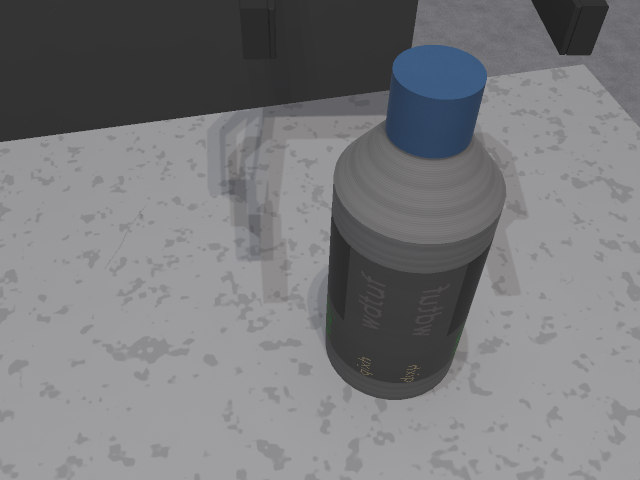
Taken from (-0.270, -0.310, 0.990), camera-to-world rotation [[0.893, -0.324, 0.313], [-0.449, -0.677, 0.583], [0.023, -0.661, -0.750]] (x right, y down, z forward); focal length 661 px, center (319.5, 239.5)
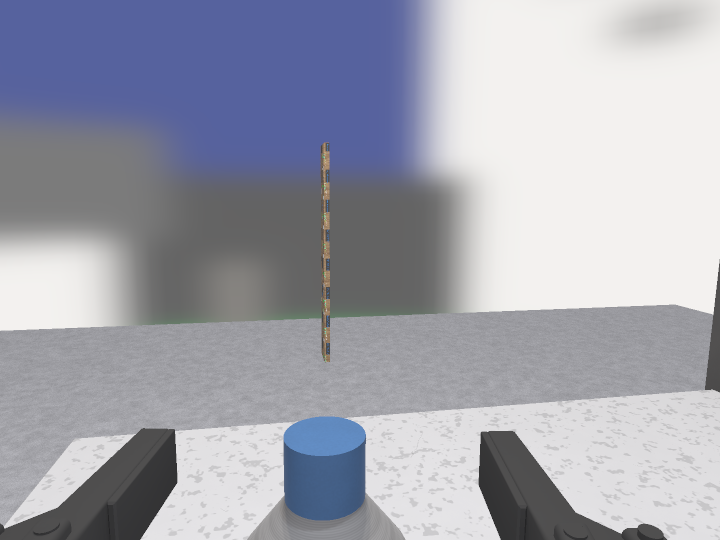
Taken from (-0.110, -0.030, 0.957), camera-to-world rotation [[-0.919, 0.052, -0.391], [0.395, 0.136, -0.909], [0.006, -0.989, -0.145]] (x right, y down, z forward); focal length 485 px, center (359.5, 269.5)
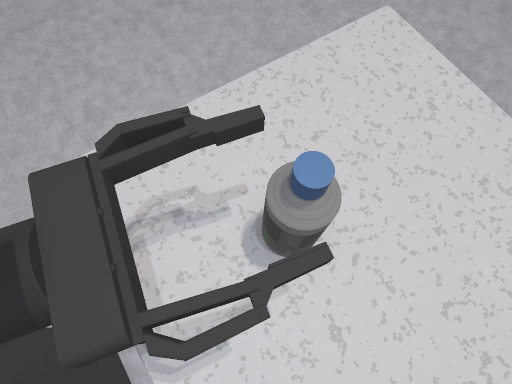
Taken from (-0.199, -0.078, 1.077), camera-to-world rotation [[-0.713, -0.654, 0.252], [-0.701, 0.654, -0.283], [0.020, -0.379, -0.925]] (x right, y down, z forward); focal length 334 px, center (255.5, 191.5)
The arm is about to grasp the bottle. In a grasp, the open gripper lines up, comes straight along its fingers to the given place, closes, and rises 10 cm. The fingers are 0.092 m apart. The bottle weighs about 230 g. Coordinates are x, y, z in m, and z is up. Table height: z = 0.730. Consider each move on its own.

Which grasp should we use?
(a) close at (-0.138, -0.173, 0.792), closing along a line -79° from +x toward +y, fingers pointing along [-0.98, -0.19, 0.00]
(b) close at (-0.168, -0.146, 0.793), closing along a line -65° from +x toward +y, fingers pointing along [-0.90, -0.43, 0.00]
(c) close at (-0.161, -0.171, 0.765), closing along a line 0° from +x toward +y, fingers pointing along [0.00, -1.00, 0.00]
(c)

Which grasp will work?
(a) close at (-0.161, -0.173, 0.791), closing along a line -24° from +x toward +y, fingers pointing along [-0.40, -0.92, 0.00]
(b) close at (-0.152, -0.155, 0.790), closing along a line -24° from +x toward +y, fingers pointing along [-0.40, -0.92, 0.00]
(a)

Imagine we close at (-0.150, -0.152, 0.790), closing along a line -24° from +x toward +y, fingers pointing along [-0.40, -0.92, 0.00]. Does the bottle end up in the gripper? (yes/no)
no

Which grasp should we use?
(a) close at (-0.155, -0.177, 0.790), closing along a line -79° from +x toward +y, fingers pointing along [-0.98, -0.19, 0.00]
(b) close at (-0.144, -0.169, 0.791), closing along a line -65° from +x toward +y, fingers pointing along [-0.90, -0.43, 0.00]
(a)

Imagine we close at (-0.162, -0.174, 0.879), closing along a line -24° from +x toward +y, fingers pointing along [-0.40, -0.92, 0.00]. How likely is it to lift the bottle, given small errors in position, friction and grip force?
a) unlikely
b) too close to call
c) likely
b
